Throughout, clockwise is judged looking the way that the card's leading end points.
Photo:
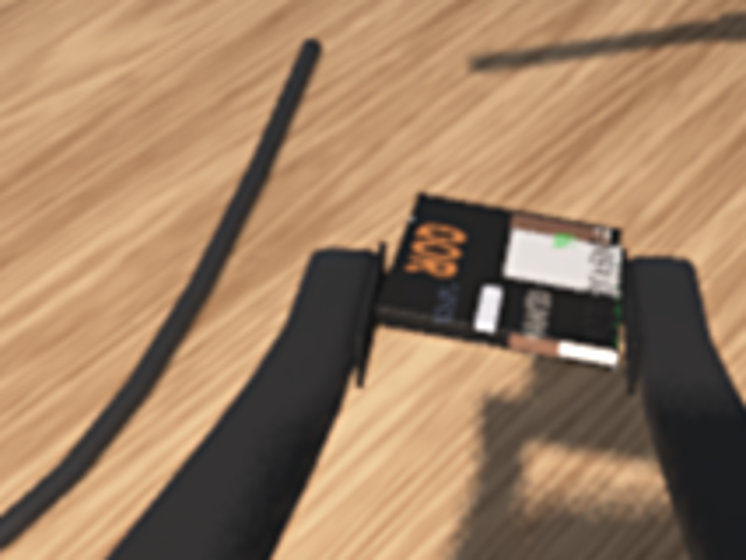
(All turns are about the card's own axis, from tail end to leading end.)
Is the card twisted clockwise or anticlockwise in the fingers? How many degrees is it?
clockwise, 8 degrees

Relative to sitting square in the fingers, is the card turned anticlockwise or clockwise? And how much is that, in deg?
clockwise, 8 degrees
